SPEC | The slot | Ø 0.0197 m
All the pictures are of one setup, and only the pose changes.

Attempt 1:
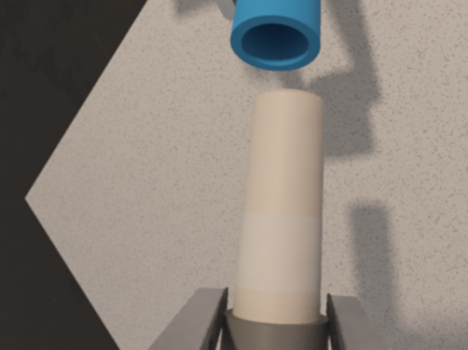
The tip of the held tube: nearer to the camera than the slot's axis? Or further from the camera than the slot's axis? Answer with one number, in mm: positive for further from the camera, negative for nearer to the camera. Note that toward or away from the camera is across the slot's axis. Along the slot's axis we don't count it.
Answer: -1.8
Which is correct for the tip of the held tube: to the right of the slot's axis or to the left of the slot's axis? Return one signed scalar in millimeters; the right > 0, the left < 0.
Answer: 5.0

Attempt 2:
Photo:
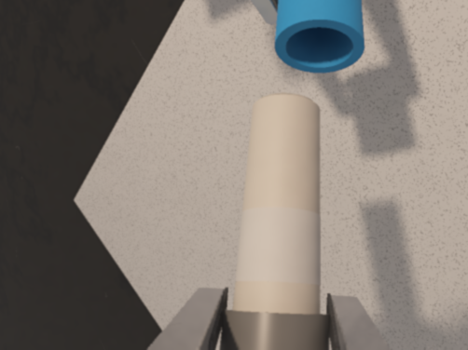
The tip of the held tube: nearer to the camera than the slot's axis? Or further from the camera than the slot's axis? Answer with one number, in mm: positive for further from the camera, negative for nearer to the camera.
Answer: 2.5
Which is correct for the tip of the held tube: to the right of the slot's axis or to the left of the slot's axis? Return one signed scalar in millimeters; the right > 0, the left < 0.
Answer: -8.7
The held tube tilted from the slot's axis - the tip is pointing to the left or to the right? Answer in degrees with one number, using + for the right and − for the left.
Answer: 0

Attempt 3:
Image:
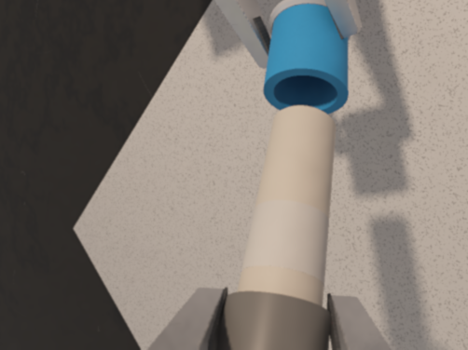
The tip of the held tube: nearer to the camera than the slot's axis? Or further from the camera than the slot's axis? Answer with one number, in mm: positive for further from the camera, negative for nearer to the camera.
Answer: 0.2
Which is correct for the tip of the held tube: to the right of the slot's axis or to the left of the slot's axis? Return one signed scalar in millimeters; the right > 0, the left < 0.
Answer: 0.4
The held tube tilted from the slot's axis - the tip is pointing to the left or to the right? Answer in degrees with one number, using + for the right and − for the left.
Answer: 3

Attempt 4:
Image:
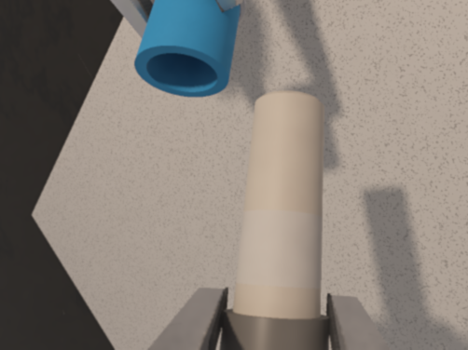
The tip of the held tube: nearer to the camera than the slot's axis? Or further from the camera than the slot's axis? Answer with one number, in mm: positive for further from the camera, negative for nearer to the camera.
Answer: -6.9
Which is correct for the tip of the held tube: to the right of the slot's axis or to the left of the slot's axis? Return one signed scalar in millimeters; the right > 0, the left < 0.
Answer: 29.9
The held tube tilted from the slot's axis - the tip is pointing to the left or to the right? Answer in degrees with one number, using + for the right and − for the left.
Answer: -1

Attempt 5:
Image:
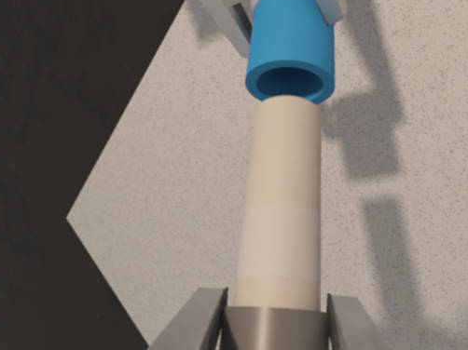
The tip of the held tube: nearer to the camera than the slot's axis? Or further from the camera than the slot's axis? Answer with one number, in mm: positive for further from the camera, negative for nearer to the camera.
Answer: 0.0
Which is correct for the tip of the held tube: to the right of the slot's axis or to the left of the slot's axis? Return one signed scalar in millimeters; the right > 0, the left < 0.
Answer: 0.0
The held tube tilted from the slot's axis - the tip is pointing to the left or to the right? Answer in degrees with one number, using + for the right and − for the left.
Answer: 0

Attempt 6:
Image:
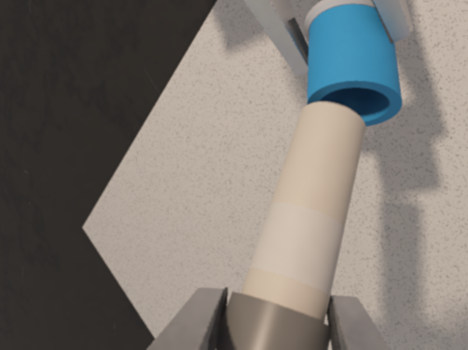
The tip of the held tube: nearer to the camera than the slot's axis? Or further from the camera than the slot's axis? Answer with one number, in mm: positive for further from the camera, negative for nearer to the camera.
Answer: 0.9
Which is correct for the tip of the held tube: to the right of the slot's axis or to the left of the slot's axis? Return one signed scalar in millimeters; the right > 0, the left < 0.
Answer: -5.7
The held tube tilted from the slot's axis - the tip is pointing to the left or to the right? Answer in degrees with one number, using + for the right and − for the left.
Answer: 14

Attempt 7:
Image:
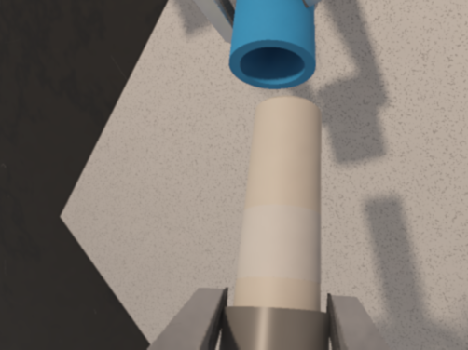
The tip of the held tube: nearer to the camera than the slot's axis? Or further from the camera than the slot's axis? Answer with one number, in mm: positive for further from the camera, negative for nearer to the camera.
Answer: -0.5
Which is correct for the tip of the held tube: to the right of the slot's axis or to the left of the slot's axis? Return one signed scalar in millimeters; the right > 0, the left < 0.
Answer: 5.1
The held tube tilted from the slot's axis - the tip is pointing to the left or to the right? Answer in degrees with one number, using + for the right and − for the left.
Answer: 2

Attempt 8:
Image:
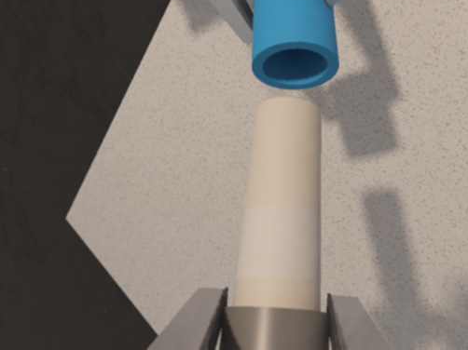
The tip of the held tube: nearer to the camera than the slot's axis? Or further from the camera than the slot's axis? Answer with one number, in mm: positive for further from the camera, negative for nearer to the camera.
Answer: -0.1
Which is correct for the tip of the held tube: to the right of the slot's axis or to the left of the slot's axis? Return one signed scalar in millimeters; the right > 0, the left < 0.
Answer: -2.3
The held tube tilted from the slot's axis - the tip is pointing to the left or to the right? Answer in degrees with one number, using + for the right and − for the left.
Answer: 4
